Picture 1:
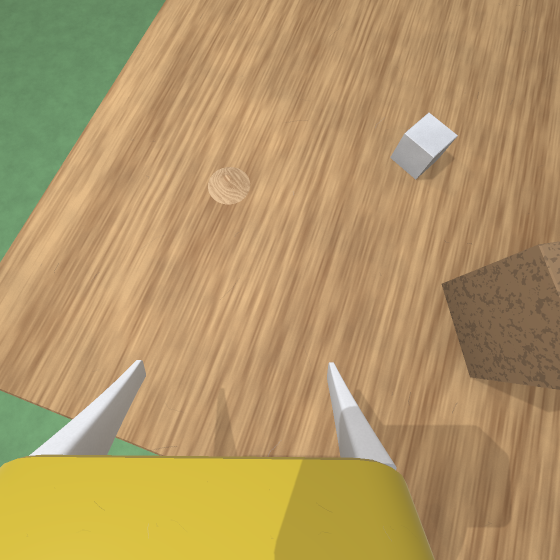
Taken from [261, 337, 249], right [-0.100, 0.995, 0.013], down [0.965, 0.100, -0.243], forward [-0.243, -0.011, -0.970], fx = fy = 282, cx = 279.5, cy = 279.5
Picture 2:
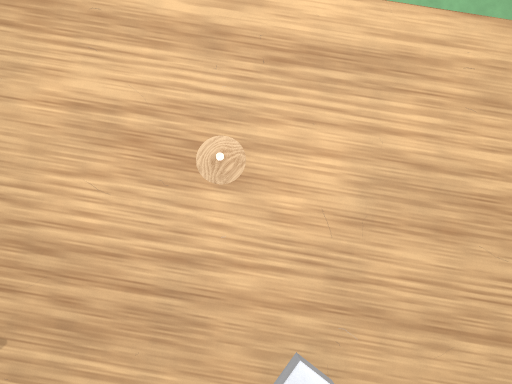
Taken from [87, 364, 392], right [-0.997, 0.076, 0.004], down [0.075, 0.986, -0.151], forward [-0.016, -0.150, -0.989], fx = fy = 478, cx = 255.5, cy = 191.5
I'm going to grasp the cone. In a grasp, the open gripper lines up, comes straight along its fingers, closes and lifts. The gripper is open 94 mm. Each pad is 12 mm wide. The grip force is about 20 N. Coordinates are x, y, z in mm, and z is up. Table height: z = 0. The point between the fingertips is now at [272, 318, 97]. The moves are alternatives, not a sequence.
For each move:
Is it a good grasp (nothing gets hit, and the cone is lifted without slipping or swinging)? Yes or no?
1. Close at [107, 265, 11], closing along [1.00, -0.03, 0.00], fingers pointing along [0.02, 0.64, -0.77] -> No
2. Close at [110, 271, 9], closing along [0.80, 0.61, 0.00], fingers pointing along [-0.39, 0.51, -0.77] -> No
